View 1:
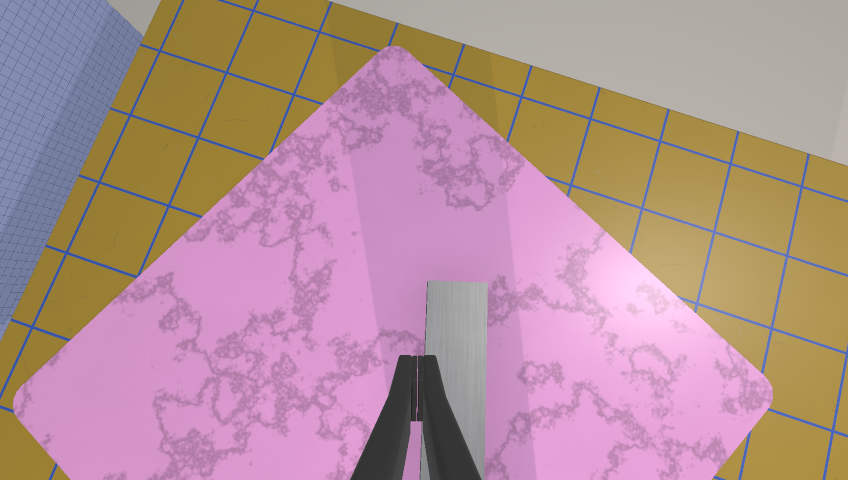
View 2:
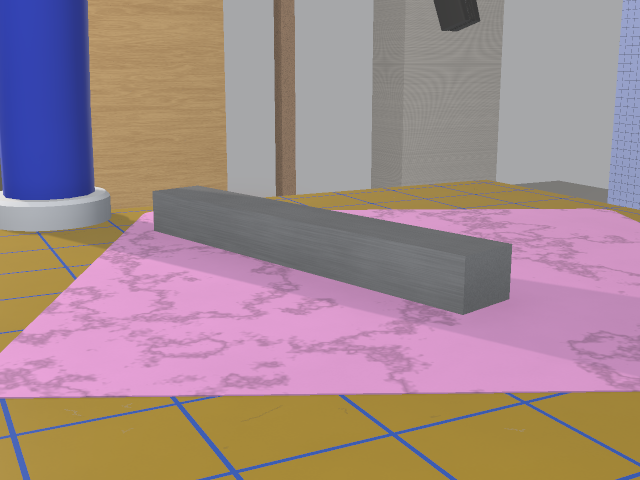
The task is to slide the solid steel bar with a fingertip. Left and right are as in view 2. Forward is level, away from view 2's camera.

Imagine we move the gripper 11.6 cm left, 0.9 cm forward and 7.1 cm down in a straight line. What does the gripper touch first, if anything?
Nothing
